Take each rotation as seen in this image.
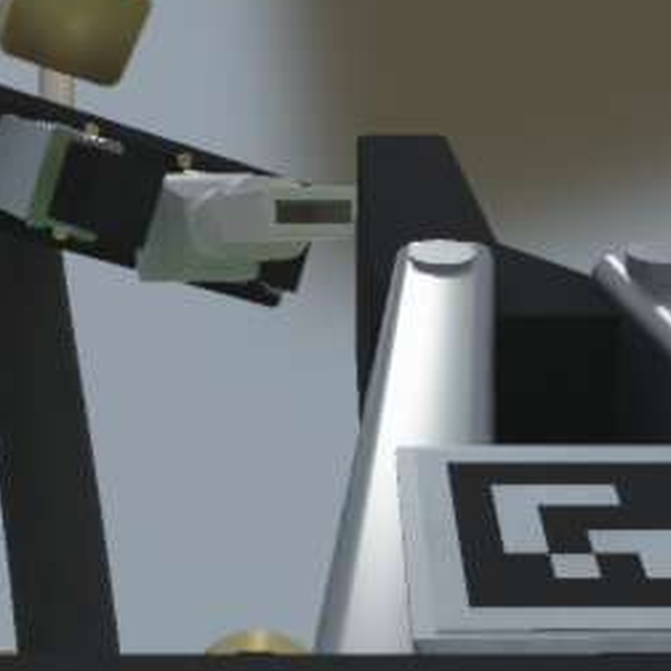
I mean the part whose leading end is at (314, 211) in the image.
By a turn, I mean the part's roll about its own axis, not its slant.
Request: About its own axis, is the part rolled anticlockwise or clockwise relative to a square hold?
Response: Anticlockwise
